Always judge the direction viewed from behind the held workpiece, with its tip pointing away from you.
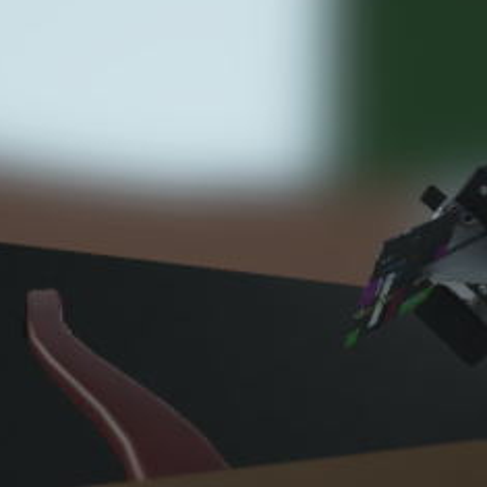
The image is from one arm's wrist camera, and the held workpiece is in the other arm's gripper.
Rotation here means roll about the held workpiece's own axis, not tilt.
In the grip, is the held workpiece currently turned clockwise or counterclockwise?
Clockwise
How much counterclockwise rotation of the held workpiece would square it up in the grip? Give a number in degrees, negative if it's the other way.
14.6
